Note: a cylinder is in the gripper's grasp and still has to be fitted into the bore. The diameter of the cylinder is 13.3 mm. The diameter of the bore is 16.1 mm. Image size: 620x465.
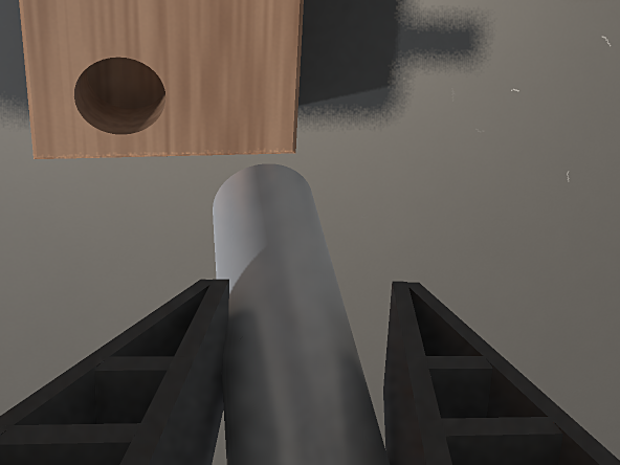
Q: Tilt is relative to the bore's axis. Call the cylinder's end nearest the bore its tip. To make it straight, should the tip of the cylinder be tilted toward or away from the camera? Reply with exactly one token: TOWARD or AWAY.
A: AWAY
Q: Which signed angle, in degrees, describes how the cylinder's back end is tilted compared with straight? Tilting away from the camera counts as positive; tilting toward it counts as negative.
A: +2°
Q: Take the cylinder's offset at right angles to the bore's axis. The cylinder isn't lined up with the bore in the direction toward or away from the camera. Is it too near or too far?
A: Too near
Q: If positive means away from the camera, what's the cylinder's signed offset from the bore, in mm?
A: -7.5 mm
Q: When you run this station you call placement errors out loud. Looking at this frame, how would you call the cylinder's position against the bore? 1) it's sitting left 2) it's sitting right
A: 2
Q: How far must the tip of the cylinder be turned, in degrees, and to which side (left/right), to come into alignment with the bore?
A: 3 degrees, right
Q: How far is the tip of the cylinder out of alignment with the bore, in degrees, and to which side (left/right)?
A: 3 degrees, left
